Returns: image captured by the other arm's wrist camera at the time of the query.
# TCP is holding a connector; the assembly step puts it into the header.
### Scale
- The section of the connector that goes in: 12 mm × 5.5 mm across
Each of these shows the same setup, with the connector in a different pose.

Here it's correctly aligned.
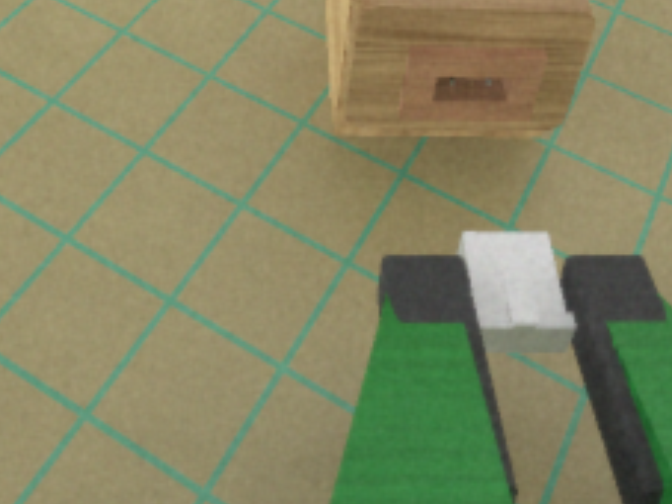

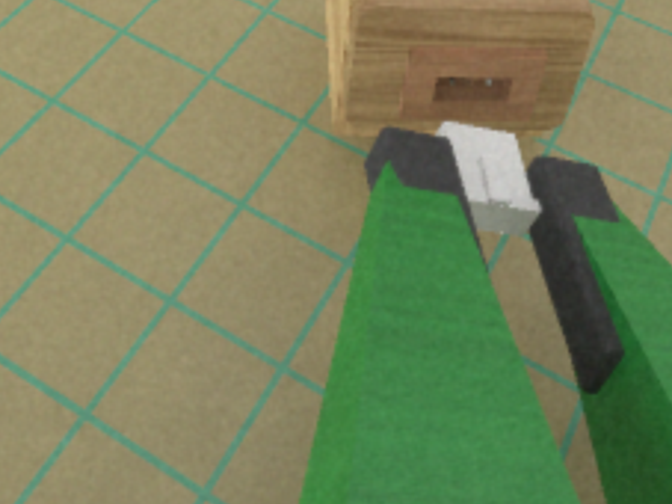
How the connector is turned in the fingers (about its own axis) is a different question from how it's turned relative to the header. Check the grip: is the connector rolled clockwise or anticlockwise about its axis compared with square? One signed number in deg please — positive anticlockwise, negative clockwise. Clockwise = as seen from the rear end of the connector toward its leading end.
-0.1
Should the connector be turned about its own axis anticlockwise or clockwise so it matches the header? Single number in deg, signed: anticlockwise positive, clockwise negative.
16.2
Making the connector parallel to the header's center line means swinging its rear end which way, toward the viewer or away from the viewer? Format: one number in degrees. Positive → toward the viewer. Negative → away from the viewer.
-0.4
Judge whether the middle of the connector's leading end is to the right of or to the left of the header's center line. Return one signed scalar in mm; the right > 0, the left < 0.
-1
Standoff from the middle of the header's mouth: 9 mm

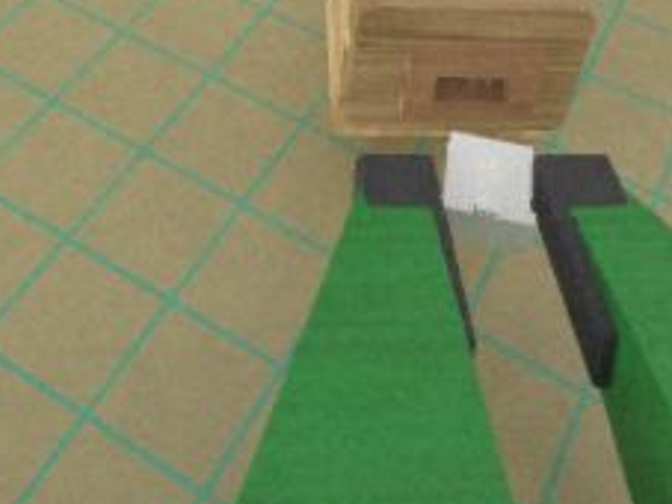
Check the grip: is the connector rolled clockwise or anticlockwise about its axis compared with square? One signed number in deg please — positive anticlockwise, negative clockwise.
-1.5
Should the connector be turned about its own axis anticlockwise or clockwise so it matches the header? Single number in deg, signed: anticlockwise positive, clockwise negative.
0.1
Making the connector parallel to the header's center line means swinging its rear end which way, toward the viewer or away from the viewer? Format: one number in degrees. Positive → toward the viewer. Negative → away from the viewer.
-7.3
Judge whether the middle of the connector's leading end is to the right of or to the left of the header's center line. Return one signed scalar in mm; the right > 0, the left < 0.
1
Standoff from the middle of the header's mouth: 14 mm

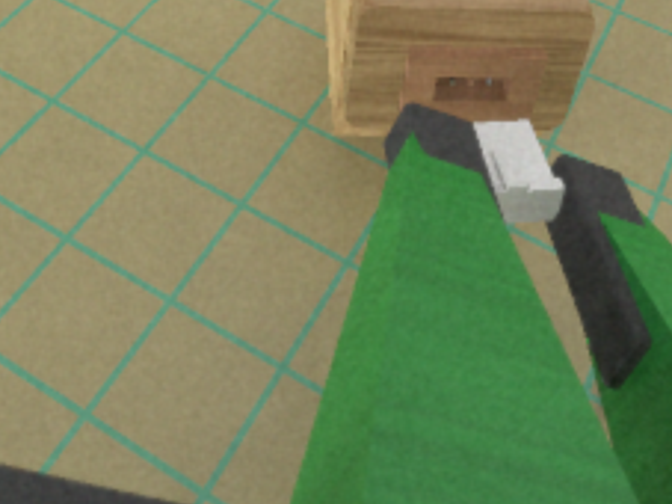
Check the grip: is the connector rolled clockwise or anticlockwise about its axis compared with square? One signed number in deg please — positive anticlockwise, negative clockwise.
21.4
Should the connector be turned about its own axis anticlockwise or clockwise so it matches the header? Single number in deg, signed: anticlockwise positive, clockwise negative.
0.4
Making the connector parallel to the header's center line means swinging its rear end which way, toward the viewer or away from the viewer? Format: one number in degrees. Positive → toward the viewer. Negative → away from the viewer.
-7.3
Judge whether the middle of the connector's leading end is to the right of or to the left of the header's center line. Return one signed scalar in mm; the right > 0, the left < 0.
1
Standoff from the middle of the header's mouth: 12 mm
